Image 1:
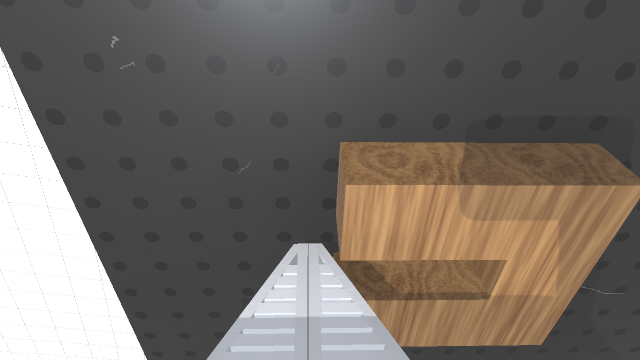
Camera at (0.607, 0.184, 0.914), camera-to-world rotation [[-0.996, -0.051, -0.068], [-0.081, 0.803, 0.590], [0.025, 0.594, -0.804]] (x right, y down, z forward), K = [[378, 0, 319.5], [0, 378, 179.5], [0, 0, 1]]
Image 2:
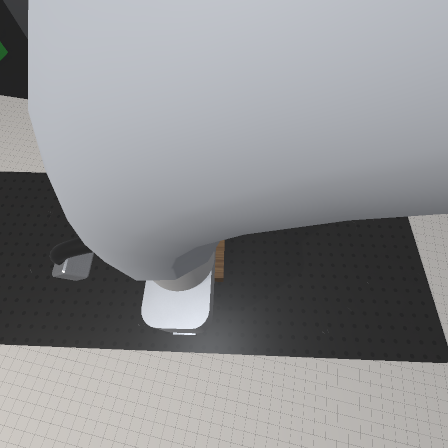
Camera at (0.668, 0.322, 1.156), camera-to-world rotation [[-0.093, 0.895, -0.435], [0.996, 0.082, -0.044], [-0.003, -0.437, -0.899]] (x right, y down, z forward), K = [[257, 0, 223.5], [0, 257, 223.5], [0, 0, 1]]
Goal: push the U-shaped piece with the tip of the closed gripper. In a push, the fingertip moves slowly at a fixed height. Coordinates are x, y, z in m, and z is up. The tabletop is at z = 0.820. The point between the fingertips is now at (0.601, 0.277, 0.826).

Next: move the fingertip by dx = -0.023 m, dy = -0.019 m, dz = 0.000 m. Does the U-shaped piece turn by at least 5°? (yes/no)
yes
